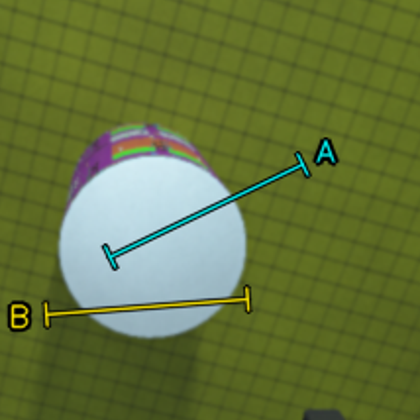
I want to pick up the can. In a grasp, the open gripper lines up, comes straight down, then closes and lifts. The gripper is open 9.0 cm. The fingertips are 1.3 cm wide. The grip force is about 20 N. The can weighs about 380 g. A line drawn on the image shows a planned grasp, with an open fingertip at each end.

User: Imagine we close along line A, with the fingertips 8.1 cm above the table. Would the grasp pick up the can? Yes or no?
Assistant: No
